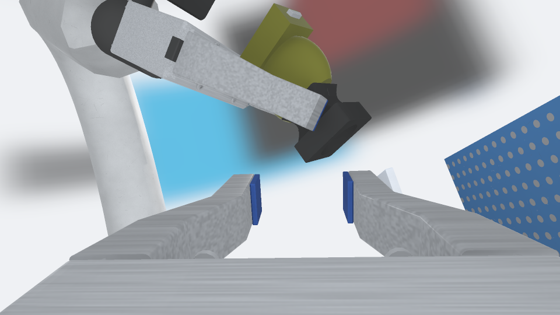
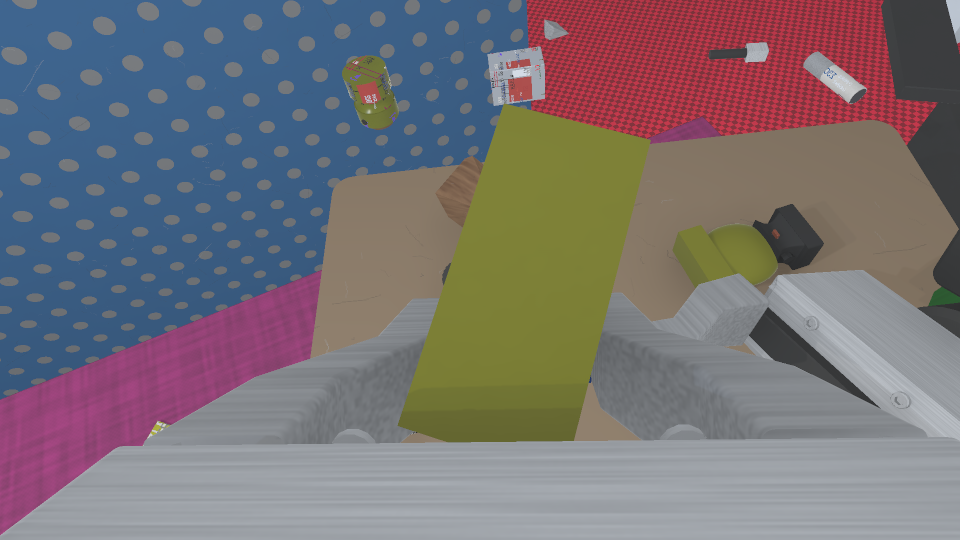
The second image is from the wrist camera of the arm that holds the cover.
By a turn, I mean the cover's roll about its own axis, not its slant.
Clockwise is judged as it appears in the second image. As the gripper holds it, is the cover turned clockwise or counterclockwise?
clockwise

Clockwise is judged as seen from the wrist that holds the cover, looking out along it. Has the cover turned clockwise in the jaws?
yes

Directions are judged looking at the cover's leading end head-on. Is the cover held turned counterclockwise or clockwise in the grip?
counterclockwise

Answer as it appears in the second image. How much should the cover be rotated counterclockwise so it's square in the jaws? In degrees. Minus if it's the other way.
18
